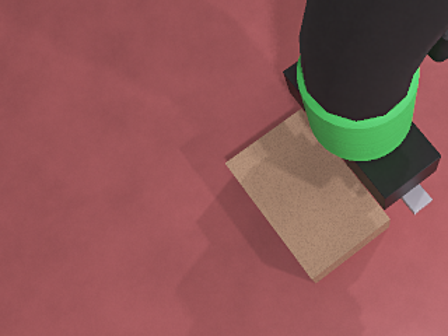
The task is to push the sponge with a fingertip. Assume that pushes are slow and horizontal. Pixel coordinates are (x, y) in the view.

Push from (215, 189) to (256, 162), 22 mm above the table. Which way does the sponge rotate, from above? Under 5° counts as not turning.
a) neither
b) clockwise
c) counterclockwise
b
